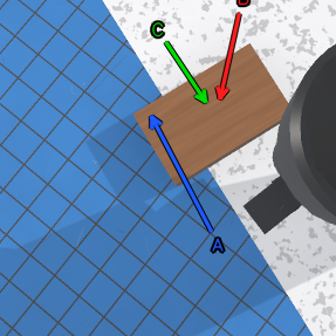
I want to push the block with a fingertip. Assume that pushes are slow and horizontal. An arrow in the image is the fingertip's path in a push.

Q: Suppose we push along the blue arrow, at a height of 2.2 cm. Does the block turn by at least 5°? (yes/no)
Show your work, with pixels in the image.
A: The push goes from (211, 230) to (151, 117).
In the image, it goes mostly up.
The center of mass is at (213, 115).
The push's line passes left of the center of mass.
Pushing up, left of the center of mass, turns it clockwise.
Answer: yes
